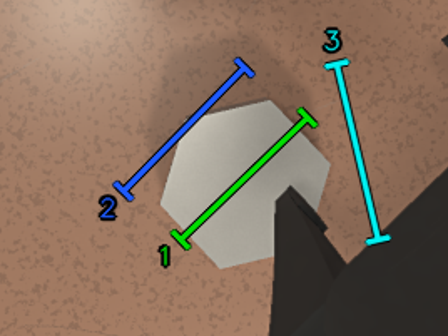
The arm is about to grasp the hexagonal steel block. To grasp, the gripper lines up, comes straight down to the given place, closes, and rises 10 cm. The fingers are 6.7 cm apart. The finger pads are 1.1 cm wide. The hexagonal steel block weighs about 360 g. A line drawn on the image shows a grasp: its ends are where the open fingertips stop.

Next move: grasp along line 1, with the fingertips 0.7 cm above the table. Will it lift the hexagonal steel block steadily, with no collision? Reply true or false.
true
